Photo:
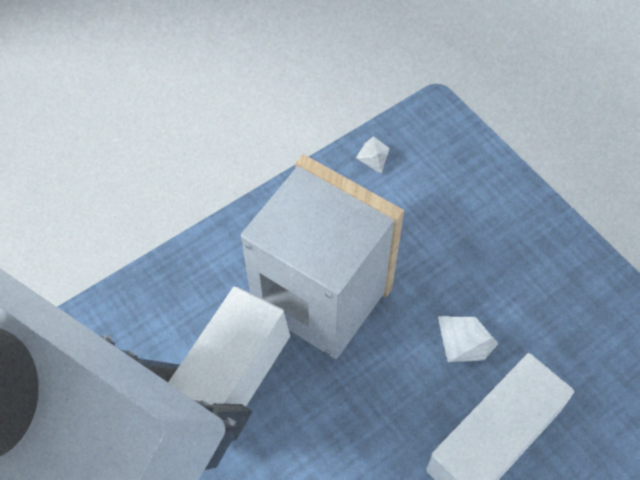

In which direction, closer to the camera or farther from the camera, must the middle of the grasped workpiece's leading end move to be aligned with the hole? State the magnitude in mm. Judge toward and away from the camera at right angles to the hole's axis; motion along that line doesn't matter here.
Closer, 1.9 mm
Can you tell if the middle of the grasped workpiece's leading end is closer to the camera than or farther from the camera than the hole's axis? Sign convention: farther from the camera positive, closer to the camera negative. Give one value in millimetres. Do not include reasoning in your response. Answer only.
1.9
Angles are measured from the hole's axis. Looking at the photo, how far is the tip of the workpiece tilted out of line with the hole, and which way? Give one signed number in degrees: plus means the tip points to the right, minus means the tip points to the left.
-5°
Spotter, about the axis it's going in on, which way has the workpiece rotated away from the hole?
Counterclockwise
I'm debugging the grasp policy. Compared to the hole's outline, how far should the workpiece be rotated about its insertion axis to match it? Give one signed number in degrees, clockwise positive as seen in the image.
5°
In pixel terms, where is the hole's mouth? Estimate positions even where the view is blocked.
(284, 300)
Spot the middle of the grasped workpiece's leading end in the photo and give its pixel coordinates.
(263, 310)
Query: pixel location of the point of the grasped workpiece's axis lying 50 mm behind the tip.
(213, 387)
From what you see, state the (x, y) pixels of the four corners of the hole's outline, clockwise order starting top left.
(259, 272), (308, 302), (309, 327), (262, 298)
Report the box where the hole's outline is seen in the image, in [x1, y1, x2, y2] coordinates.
[259, 272, 309, 327]
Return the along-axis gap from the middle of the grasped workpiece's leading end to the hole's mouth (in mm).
11.0 mm
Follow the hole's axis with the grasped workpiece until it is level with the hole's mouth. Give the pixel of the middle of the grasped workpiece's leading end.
(275, 294)
